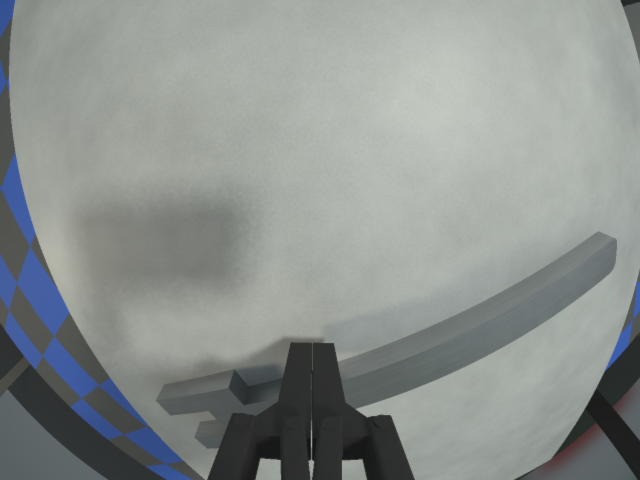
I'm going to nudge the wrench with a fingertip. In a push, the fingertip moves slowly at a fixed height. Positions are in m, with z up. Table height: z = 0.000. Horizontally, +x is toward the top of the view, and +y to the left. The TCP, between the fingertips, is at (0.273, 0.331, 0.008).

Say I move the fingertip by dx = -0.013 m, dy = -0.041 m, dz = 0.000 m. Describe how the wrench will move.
It slides along with almost no turn.
